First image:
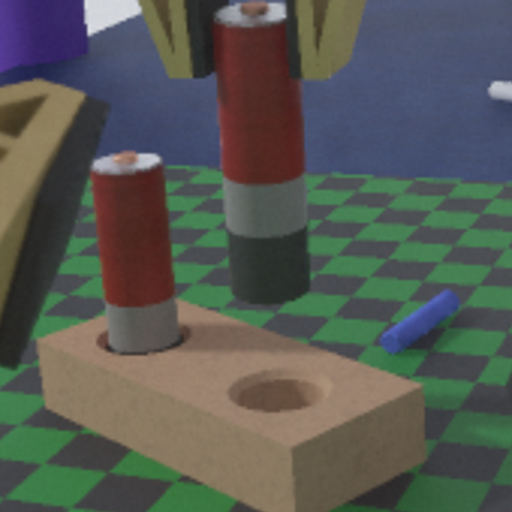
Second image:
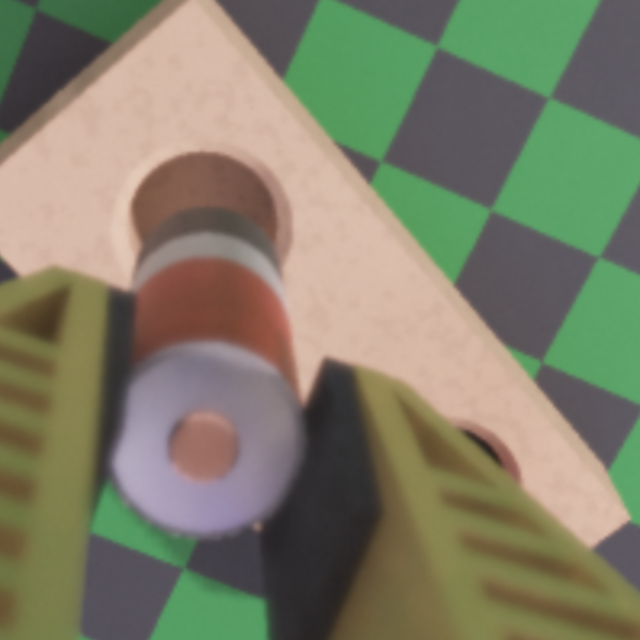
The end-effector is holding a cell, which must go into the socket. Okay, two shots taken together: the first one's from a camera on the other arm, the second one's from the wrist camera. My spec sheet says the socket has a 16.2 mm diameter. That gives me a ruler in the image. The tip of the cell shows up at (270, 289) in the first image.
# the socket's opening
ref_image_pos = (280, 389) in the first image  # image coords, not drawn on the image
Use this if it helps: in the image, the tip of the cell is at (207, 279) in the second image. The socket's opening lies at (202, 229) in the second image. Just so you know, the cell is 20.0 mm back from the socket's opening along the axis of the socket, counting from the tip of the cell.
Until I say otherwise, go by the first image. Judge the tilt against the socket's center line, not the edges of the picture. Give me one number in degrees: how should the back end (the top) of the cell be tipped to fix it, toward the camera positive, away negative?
-4.8°
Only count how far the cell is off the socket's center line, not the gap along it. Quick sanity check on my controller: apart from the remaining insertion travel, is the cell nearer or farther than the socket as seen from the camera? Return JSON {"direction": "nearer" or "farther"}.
{"direction": "nearer"}
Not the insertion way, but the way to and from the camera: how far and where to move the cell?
0.9 mm farther from the camera
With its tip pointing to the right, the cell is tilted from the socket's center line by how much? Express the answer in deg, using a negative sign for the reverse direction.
-0.7
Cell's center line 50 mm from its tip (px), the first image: (255, 12)
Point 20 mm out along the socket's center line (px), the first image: (273, 287)
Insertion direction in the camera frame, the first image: [0.06, 0.94, 0.34]
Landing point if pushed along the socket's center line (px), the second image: (206, 221)
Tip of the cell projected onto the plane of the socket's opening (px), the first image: (277, 391)
